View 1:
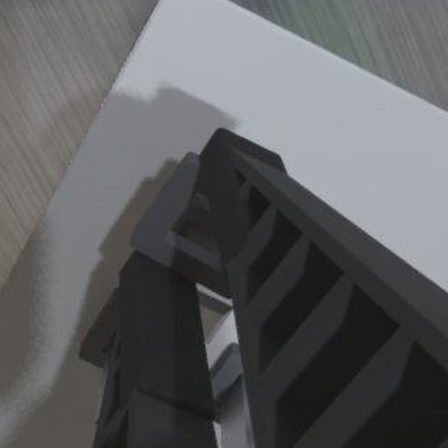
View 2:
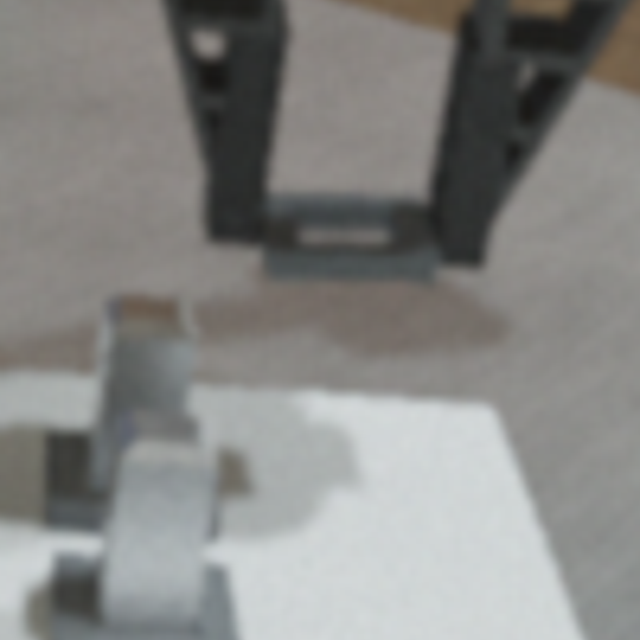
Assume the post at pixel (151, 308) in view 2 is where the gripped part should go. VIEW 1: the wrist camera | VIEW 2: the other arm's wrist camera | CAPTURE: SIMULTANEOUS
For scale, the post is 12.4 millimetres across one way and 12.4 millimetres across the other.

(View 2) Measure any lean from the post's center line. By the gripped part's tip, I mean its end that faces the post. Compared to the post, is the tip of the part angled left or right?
Right.
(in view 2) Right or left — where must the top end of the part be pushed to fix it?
It must be pushed to the right.
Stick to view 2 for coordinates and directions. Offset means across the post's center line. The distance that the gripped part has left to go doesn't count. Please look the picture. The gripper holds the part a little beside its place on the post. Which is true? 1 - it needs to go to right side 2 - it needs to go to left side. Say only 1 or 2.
2
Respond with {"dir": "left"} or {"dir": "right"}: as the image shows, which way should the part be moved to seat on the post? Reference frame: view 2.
{"dir": "left"}
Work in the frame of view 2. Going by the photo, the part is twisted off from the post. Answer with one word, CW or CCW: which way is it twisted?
CW
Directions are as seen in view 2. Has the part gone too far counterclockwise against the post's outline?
No
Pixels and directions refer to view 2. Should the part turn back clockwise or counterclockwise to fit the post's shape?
counterclockwise
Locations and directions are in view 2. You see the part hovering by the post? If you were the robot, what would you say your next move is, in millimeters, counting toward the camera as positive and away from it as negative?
+17 mm
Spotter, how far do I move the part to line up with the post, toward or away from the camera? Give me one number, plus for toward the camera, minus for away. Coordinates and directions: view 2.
+17 mm
